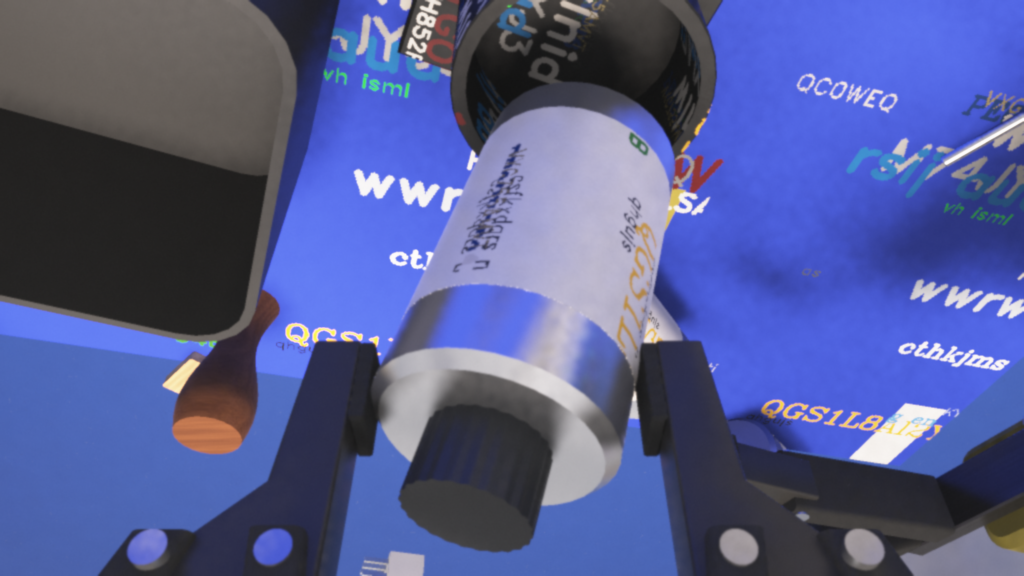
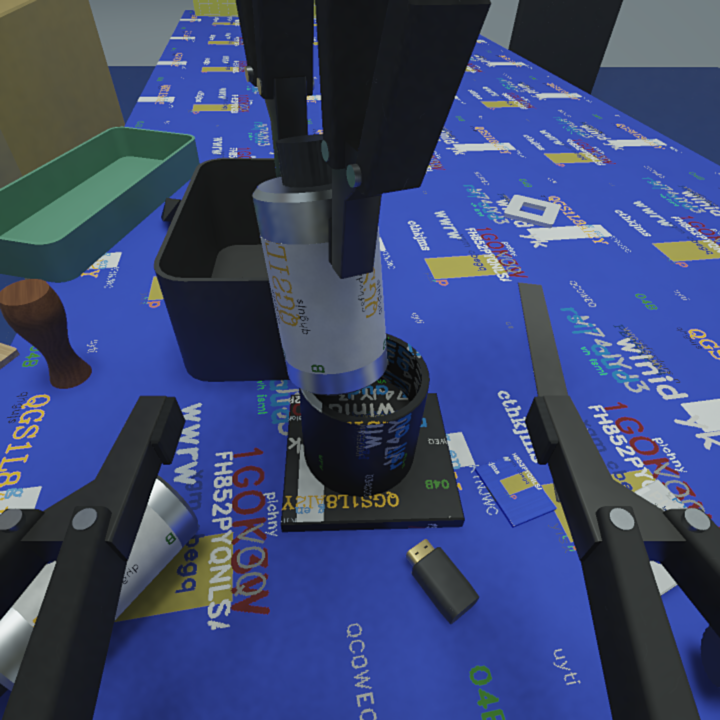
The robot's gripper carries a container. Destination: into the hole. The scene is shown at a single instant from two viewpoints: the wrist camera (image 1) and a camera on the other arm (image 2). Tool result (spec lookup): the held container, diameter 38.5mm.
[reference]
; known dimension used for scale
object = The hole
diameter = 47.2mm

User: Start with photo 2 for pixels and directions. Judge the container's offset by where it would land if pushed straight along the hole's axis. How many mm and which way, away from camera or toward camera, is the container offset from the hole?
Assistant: 5 mm toward the camera.
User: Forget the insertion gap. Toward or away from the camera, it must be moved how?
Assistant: Away from the camera
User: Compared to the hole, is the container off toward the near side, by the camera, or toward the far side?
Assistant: Toward the near side, 5 mm.
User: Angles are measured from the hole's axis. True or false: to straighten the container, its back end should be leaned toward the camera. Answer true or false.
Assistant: true
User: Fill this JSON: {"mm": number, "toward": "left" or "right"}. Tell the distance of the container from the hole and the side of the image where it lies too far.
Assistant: {"mm": 10, "toward": "left"}
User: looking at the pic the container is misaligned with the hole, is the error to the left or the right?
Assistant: to the left
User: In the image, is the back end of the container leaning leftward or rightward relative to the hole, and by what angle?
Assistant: Leftward, 7°
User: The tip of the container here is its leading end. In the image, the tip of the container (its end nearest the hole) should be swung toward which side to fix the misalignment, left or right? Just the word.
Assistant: left
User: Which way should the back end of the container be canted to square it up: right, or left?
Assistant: It should be canted right.
